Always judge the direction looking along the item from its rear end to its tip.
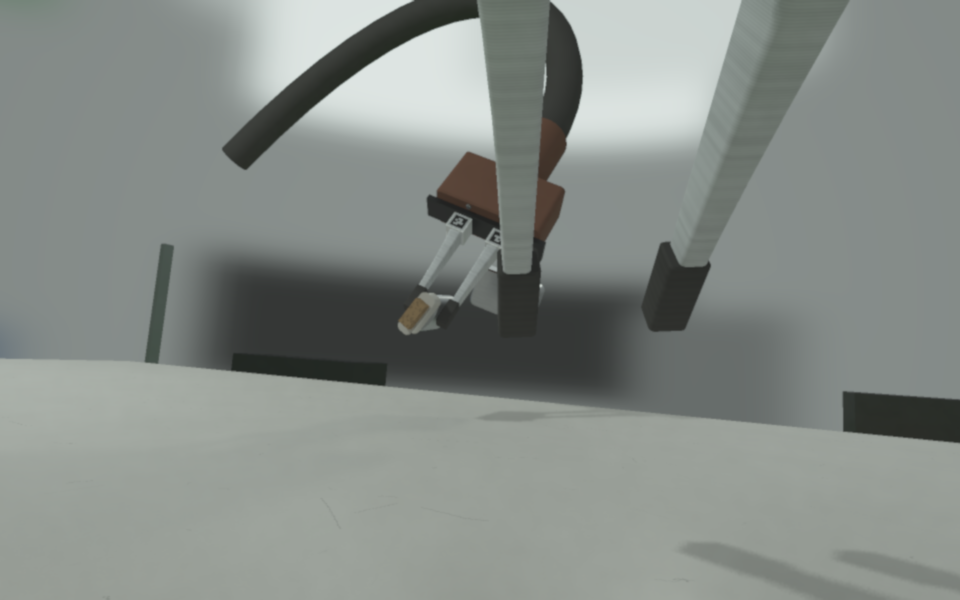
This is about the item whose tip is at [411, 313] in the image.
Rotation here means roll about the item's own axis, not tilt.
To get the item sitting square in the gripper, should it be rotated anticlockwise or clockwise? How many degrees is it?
clockwise, 16.0 degrees
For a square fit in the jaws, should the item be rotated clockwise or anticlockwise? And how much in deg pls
clockwise, 16.0 degrees
